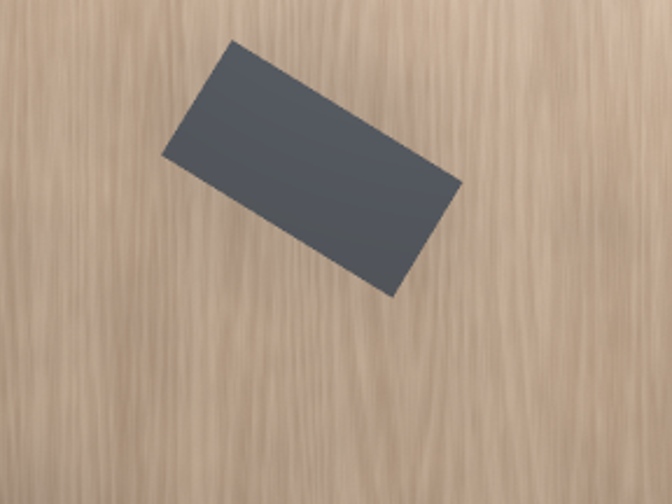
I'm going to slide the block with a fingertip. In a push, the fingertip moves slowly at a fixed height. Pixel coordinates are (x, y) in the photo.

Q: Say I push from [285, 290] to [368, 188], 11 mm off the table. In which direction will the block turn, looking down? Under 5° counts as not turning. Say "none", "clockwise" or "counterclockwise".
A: counterclockwise
